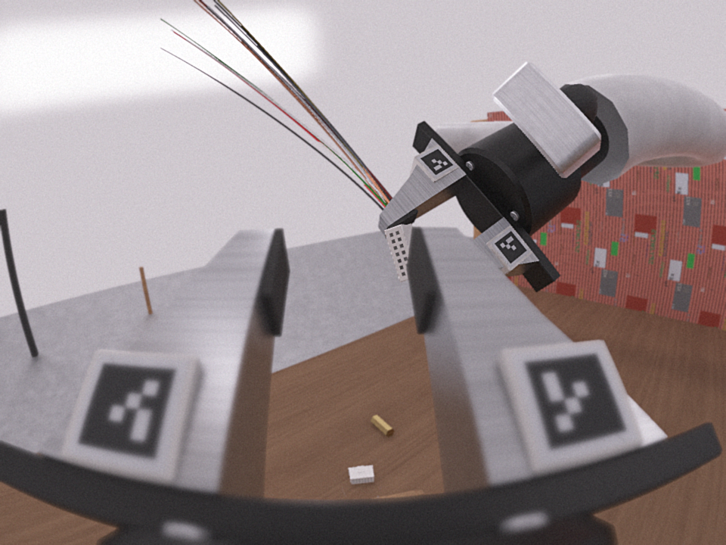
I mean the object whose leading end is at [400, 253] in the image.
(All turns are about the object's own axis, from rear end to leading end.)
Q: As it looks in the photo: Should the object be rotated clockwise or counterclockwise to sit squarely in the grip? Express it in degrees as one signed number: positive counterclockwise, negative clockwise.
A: 23
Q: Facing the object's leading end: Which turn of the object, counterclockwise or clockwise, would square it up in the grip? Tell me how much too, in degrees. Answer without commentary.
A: 23 degrees counterclockwise
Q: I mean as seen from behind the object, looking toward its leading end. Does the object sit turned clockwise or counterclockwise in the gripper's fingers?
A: Counterclockwise
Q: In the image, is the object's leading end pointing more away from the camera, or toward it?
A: Toward
